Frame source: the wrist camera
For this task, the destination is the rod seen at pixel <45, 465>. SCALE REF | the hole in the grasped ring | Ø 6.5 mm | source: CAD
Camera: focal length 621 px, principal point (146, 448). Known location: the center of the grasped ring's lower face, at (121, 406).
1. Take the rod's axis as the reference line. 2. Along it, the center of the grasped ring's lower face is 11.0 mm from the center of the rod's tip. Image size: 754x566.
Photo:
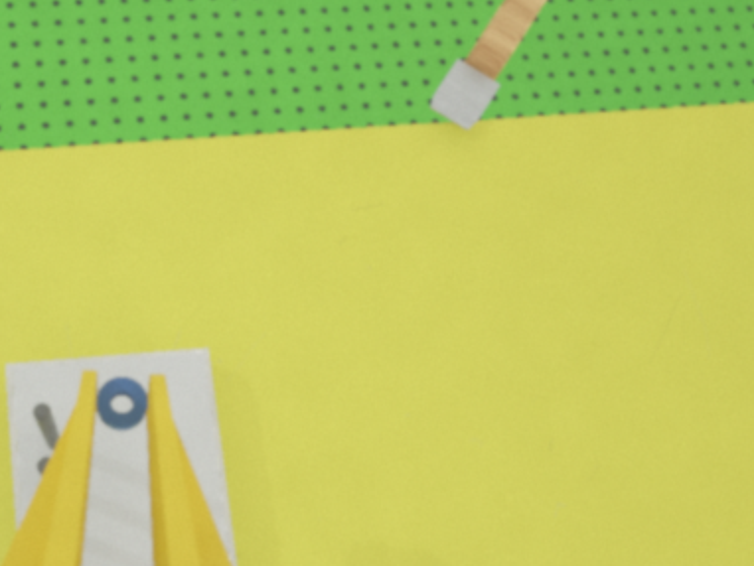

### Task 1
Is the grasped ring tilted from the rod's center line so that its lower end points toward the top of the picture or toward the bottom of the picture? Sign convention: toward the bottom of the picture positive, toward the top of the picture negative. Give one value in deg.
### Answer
-3
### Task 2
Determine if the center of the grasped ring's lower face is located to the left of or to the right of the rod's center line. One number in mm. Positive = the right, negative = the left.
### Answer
23.6
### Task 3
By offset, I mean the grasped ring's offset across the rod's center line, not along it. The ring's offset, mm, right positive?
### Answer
23.6 mm
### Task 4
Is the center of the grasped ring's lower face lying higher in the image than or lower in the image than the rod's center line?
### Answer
higher
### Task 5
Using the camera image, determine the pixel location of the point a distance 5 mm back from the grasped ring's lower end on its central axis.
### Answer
(122, 402)
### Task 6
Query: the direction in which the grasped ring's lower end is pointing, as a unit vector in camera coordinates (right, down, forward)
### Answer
[-0.07, 0.13, 0.99]
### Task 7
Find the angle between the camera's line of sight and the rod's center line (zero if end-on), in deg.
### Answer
11 deg
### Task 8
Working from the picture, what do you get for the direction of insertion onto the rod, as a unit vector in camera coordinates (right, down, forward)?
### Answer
[-0.07, 0.19, 0.98]
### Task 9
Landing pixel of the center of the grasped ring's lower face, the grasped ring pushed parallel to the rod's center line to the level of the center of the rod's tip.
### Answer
(120, 415)
